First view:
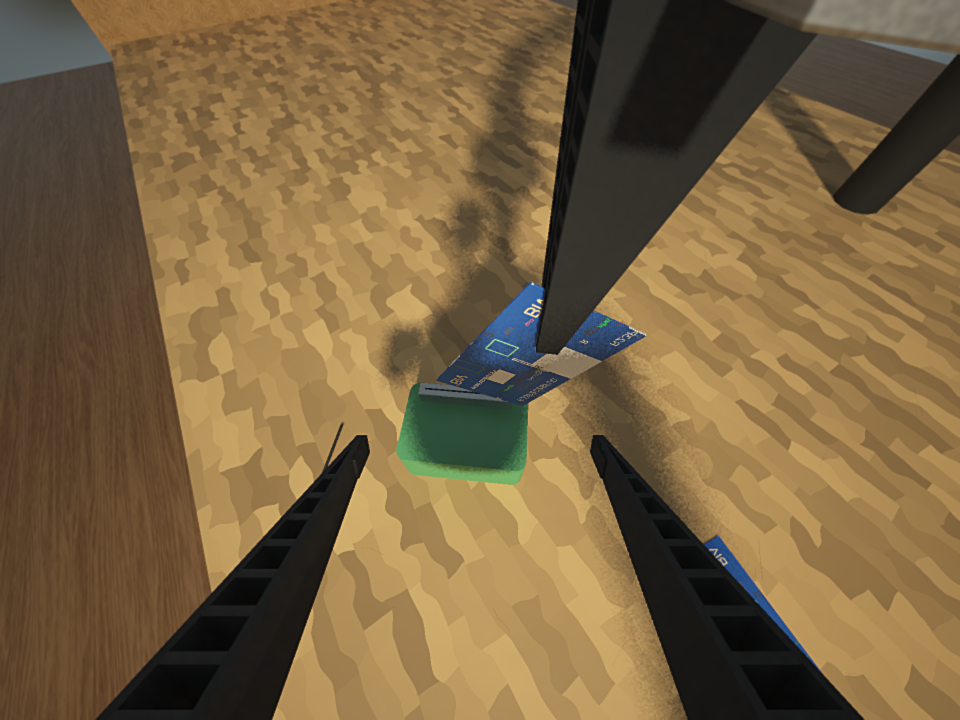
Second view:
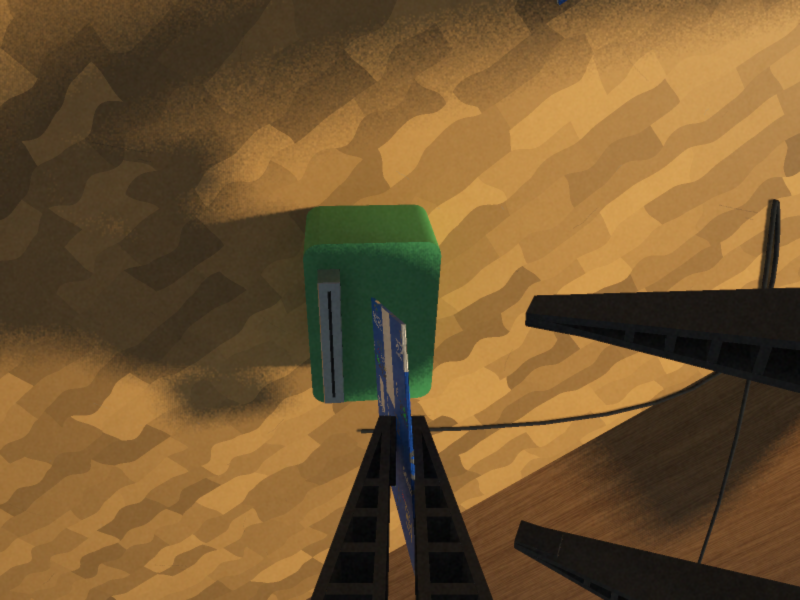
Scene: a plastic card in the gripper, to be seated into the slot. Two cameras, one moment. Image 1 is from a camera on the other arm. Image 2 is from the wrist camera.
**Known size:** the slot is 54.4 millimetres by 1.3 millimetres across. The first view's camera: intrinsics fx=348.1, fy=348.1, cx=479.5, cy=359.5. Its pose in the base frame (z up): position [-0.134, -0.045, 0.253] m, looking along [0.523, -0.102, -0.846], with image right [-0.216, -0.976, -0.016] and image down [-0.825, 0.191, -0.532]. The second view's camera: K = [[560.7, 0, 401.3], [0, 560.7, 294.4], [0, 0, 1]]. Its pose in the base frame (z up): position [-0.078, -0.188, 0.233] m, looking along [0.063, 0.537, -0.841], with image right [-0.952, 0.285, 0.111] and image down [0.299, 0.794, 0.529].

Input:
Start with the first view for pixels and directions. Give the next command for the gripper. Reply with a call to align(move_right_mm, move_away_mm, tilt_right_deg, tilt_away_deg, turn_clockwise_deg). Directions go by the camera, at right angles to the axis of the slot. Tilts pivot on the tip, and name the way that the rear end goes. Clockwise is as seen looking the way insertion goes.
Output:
align(-9.4, 18.2, -28, 6, 2)
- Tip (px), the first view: (481, 393)
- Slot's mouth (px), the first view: (465, 392)
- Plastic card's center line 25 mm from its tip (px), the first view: (505, 376)
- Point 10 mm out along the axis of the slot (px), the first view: (464, 384)
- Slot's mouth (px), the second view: (331, 347)
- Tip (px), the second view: (377, 373)
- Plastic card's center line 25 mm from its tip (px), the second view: (383, 389)
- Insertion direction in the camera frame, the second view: [-0.11, -0.53, 0.84]
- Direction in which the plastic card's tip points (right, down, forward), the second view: [-0.12, -0.06, 0.99]
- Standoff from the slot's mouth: 32.5 mm
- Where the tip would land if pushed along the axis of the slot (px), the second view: (371, 321)
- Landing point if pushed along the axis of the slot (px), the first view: (482, 416)
